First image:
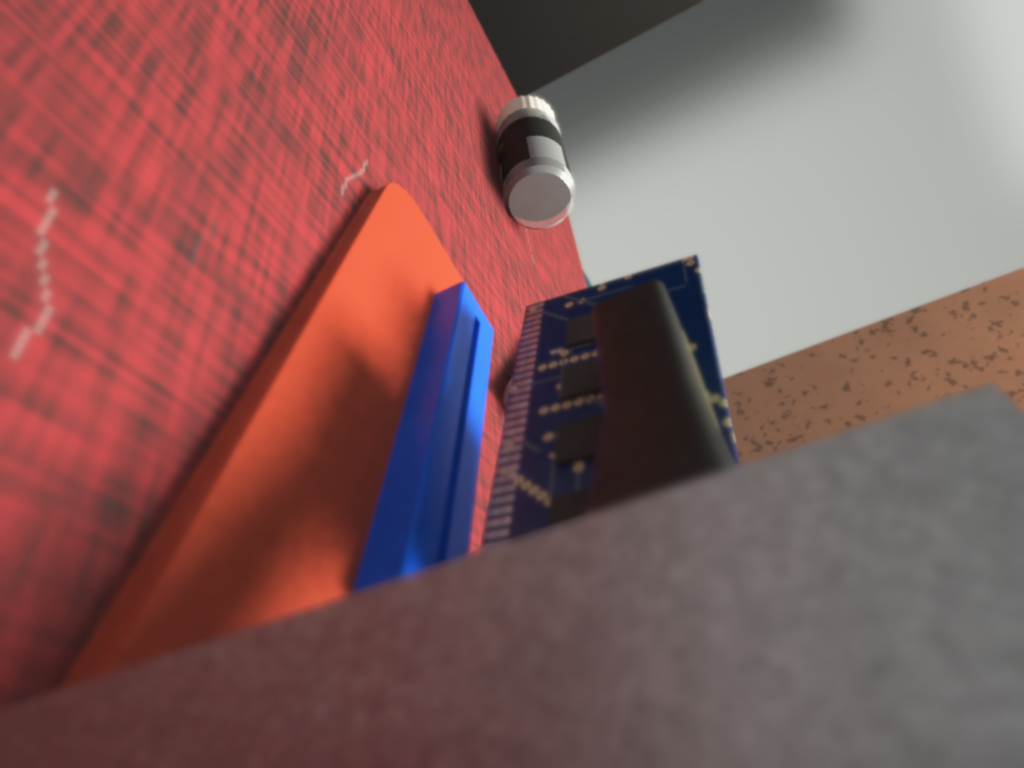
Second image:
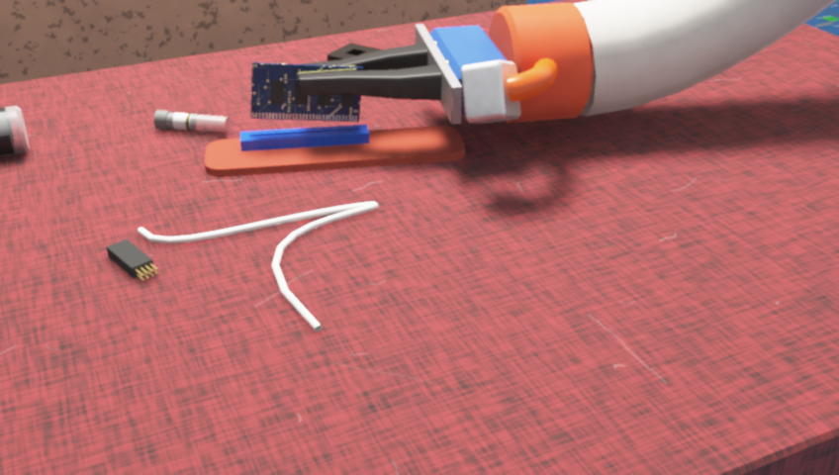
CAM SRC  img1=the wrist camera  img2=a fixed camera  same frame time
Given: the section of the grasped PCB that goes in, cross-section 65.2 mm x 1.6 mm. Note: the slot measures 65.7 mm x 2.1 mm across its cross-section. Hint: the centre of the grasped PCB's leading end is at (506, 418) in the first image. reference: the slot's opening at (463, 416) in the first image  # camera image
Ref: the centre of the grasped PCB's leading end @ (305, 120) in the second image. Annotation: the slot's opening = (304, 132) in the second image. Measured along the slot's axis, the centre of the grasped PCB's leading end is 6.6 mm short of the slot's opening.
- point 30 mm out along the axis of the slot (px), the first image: (635, 347)
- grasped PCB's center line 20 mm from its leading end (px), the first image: (625, 389)
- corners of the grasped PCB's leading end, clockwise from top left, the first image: (524, 309), (527, 316), (478, 587), (473, 580)
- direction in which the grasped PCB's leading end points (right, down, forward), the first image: [-0.91, 0.24, 0.34]
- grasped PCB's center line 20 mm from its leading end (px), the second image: (307, 88)
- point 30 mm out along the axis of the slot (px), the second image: (301, 85)
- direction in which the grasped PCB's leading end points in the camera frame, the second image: [-0.10, 0.90, 0.43]
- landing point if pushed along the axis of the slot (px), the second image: (306, 130)
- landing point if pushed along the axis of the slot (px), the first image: (471, 432)

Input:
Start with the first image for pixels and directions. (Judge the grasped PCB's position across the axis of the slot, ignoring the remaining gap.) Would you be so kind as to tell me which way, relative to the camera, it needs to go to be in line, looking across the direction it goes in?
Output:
Toward the camera

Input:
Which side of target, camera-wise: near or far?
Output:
Far.

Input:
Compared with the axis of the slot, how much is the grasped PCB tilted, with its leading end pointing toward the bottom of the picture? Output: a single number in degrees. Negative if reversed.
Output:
-7

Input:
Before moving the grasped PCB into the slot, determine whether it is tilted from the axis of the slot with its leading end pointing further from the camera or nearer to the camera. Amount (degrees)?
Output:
3° further

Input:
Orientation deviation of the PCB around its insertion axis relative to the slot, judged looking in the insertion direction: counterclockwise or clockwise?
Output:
counterclockwise

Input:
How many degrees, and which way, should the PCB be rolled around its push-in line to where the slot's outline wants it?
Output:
2° clockwise.

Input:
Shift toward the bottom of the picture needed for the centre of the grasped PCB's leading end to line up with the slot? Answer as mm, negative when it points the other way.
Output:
-3.0

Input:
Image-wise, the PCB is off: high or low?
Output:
Low

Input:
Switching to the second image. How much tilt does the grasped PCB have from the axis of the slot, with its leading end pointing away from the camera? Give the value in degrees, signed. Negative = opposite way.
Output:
-4

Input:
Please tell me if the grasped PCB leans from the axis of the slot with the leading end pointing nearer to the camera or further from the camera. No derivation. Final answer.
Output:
nearer
